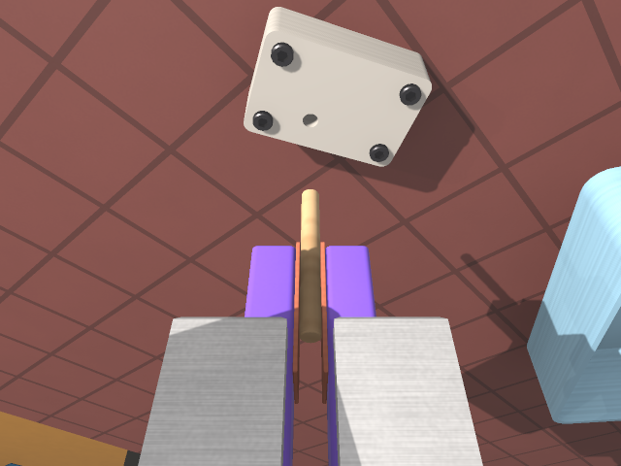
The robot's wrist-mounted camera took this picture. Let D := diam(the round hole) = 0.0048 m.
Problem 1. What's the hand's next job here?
It's lined up and straight, so push it straight in.

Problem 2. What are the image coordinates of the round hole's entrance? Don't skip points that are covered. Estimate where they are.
(310, 120)

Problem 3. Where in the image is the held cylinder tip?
(310, 195)

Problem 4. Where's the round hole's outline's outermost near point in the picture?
(310, 113)

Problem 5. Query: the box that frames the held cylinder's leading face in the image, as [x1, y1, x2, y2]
[301, 188, 319, 201]

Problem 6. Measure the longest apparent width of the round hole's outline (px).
16

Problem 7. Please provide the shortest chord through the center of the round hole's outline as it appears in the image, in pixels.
13

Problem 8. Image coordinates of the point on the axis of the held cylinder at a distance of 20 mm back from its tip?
(310, 254)

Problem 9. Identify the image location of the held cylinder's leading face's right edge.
(319, 195)

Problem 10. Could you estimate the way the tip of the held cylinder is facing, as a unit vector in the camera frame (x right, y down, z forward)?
[0.00, -0.72, 0.69]

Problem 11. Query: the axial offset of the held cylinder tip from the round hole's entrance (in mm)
34.1

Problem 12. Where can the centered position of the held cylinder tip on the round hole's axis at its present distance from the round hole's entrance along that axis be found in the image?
(310, 195)

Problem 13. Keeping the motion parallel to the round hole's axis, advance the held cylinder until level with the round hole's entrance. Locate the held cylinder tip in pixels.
(310, 120)

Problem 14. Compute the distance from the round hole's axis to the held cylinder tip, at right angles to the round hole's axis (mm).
0.0
